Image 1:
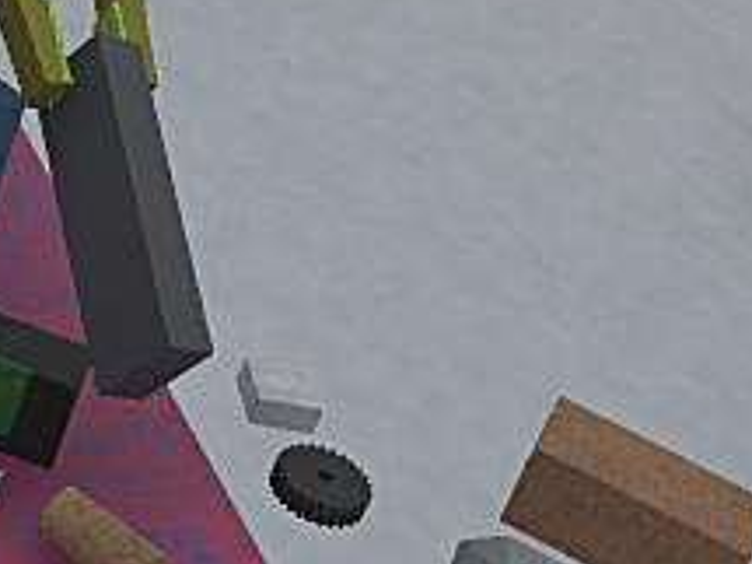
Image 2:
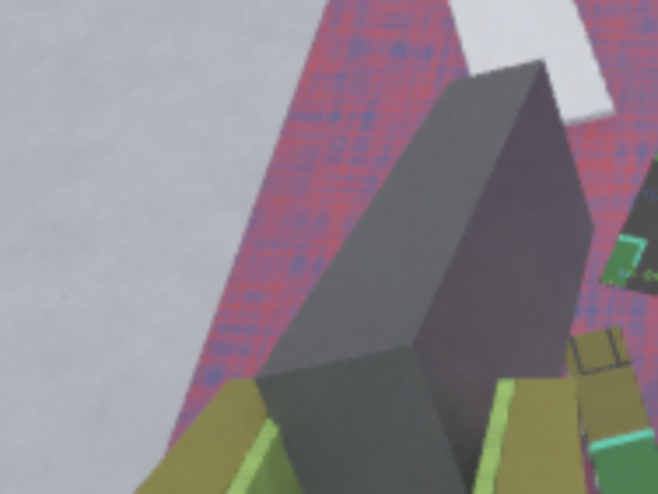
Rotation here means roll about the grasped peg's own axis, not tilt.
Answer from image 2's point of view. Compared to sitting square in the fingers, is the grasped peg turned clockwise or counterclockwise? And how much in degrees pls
counterclockwise, 15°
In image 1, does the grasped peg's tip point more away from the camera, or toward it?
toward
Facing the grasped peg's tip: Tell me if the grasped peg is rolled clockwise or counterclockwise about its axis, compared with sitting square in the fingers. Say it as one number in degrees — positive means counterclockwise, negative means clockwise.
-15
